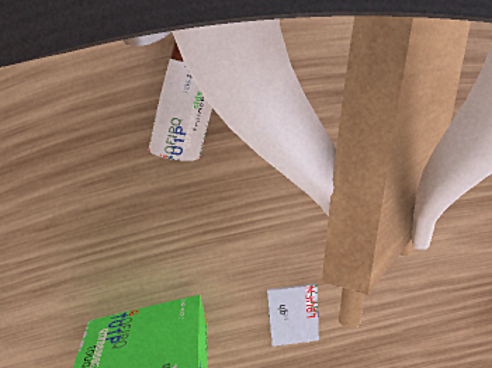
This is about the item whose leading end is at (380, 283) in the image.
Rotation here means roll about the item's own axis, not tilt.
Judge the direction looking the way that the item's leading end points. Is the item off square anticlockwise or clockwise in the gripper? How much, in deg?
clockwise, 17.8 deg

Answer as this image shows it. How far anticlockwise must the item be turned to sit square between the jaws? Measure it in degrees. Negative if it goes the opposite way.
+17.8
